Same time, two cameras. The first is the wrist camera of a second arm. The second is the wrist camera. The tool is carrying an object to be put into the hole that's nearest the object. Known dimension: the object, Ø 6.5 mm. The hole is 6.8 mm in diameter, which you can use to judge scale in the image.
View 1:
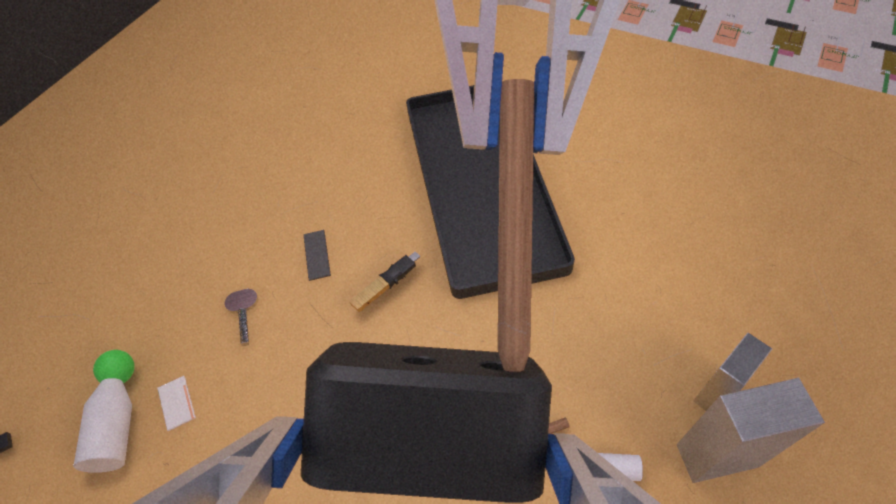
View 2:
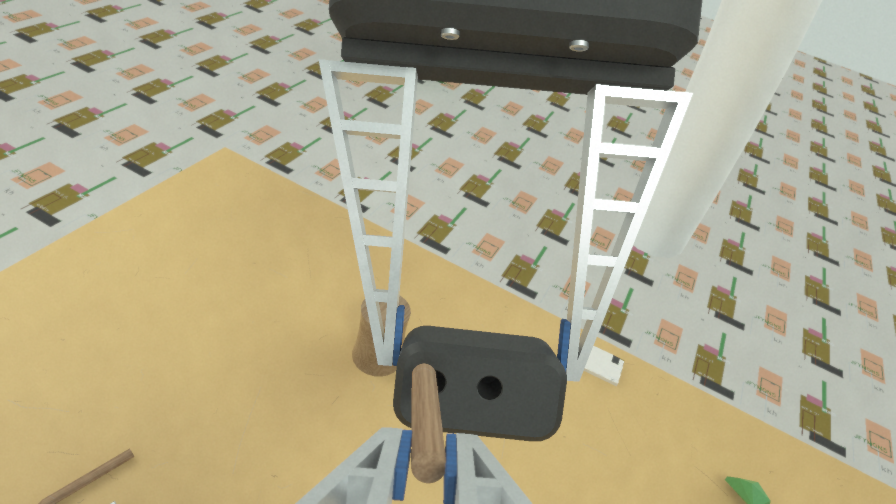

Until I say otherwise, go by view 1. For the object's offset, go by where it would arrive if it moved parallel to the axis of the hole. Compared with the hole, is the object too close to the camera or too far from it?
Too close
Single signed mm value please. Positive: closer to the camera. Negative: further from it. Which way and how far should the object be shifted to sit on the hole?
-2.8
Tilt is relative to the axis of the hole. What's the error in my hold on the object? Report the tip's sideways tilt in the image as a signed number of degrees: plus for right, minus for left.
3.7°
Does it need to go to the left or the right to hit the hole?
left
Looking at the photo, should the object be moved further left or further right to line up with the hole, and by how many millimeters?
Further left, 3.4 mm
